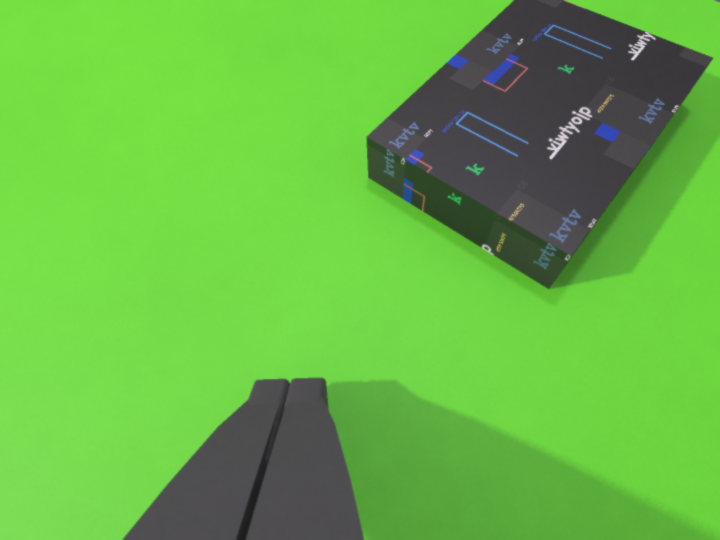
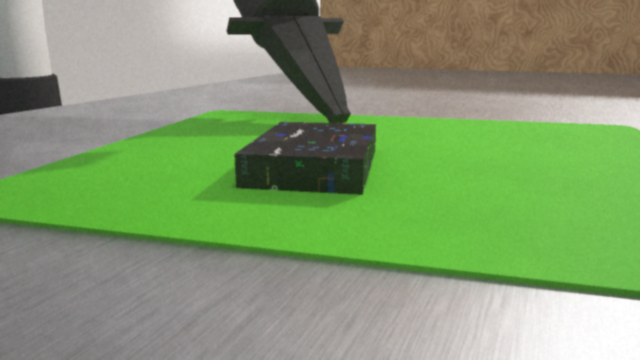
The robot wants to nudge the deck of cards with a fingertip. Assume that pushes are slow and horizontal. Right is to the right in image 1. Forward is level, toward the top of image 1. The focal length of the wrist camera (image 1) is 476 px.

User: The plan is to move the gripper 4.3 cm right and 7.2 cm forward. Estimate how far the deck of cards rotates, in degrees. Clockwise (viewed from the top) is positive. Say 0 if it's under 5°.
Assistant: 7
